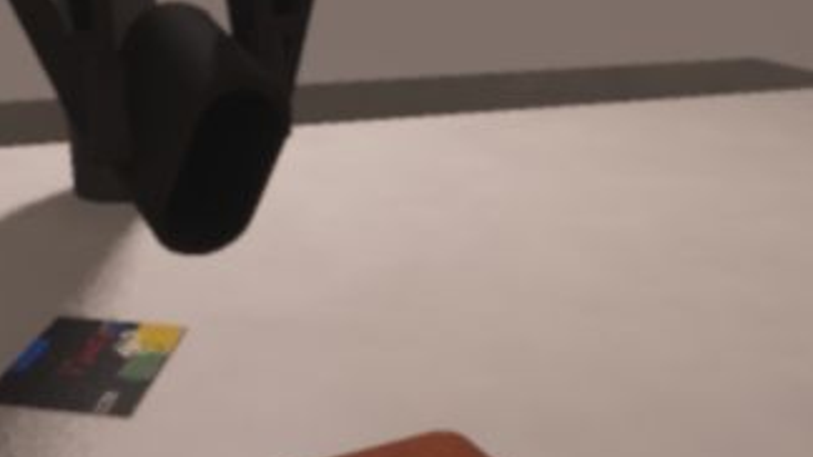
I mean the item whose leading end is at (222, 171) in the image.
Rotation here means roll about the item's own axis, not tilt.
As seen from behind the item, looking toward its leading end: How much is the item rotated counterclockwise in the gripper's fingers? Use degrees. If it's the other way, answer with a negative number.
16

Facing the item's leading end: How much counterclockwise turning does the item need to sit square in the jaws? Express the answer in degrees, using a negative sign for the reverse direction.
16
